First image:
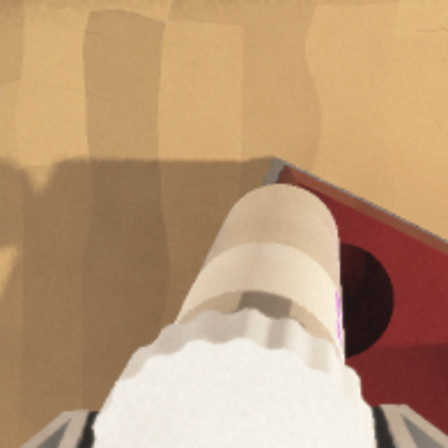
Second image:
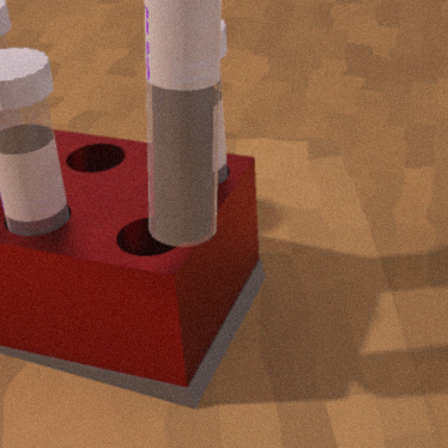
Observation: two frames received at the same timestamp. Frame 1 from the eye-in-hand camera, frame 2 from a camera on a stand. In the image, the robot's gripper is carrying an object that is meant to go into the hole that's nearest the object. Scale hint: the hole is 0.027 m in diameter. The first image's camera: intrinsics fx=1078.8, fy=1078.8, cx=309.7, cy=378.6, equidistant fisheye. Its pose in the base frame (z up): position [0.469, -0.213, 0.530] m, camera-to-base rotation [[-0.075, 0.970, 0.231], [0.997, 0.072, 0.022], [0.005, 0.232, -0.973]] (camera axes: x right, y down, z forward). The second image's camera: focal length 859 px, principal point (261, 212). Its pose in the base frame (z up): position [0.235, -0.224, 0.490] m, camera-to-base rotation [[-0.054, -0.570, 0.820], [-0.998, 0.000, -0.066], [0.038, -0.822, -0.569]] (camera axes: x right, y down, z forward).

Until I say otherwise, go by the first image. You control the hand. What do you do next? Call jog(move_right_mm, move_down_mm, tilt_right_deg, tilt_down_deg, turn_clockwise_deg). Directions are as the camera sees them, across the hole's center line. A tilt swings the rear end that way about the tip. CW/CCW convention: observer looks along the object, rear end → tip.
jog(12.7, 15.5, 5, -4, 0)
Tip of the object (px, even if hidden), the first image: (280, 240)
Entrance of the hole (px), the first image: (334, 301)
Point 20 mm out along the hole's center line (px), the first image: (344, 320)
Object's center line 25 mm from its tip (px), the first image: (274, 267)
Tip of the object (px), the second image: (182, 231)
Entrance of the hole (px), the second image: (150, 236)
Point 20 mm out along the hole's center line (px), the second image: (145, 192)
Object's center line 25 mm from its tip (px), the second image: (182, 170)
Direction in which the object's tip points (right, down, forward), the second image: [-0.05, 0.87, 0.48]
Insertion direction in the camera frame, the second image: [0.03, 0.84, 0.55]
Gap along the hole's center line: 11.3 mm
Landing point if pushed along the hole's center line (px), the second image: (185, 255)
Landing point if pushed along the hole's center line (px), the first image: (277, 233)
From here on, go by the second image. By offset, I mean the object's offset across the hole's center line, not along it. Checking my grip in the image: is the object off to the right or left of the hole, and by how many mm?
Right, 12.3 mm
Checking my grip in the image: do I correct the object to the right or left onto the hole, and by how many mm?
Left, 12.3 mm
